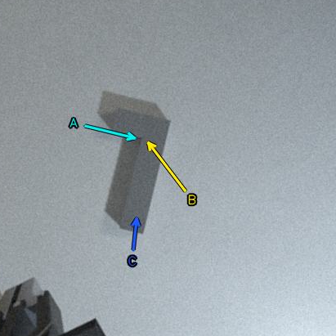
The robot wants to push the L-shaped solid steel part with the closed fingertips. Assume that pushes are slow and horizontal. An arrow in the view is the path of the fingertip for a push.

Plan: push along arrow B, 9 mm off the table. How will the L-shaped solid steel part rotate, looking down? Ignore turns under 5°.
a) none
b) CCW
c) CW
b
